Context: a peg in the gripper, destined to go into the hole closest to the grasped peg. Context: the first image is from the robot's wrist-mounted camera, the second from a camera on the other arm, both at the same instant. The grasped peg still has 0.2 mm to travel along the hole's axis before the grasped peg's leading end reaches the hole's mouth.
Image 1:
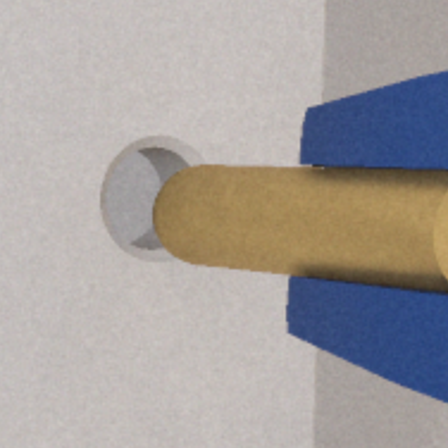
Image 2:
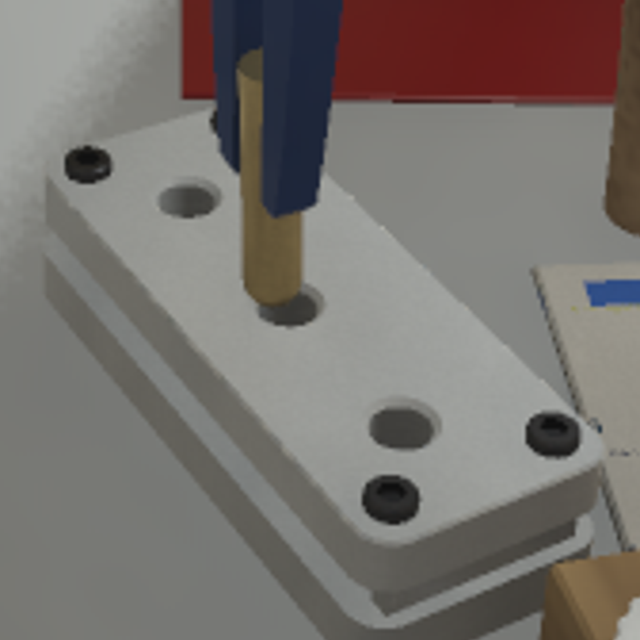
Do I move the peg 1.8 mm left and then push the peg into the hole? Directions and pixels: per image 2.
Not yet. That move goes the wrong way. Tilt the peg's tail end 3 degrees right and 2 degrees away from the camera, pivoting on its tip. Move the peg 1.8 mm right. Then guide it straight in.
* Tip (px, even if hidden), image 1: (177, 213)
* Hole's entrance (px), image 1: (159, 198)
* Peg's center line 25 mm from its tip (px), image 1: (389, 227)
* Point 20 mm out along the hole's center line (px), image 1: (304, 208)
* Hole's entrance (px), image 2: (287, 302)
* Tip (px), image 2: (272, 300)
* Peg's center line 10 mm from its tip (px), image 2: (271, 233)
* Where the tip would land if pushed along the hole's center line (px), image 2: (272, 301)
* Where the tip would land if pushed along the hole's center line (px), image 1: (176, 213)
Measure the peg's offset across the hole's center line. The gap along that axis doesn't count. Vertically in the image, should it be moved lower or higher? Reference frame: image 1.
Higher
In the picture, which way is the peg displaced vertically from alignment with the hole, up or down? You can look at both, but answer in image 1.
Down
